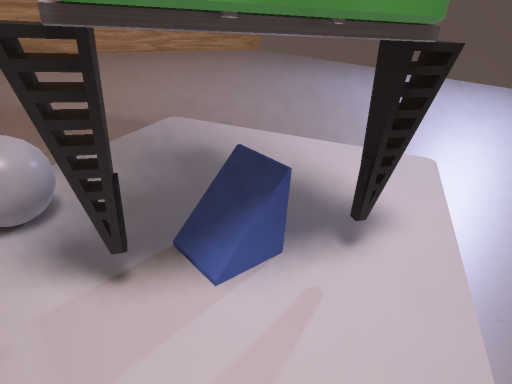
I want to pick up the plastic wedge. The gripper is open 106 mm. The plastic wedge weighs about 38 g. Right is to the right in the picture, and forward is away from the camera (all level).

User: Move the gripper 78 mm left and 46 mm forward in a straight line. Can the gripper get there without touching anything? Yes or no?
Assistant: No
